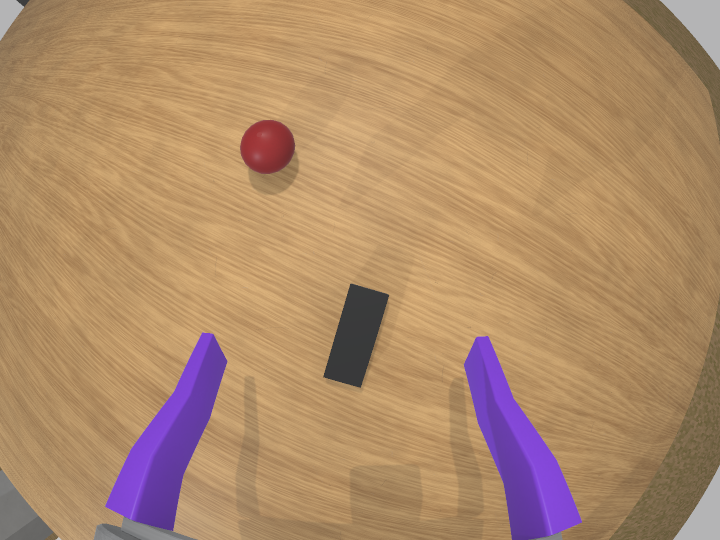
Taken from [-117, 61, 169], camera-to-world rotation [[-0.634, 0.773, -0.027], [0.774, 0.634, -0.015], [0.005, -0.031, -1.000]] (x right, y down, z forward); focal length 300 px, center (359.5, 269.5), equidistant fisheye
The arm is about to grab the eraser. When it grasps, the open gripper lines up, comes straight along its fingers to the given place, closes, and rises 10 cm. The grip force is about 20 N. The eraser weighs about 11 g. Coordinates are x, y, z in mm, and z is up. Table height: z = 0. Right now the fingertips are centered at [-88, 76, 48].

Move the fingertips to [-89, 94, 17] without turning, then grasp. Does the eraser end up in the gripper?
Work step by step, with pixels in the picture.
Open fingertips: [271, 357] and [472, 357]
Their height above the table: 17 mm
Way in: clear.
The fingers overlap it by 2 mm from their tips.
Width at the pads: 21 mm
Once gripped, the pads press on it head-on.
Weight: about 11 g
Center of mass: [355, 335]
The pads can hold that.
Answer: Yes.

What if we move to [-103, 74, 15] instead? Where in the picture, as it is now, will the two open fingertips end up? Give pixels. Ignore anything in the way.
[258, 312] and [461, 313]

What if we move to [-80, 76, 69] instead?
[188, 374] and [475, 382]

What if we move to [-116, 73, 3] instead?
[278, 292] and [467, 292]

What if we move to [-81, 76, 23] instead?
[233, 348] and [443, 352]

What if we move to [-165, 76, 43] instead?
[330, 212] and [551, 222]

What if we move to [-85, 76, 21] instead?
[239, 342] and [447, 345]

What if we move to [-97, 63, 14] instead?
[239, 307] and [440, 309]
